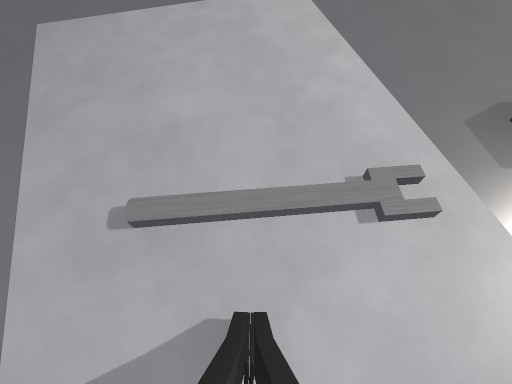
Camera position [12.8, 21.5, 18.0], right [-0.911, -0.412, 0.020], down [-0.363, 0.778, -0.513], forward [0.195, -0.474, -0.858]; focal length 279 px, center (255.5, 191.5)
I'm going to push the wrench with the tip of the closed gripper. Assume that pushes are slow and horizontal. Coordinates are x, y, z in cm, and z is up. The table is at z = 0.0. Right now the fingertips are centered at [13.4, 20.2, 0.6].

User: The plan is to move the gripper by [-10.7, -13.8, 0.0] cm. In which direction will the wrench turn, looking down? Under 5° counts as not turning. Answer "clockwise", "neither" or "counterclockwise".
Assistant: neither

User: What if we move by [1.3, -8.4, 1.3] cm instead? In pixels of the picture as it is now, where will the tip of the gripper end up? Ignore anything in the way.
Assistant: [285, 190]

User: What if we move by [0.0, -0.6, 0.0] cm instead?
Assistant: [254, 316]
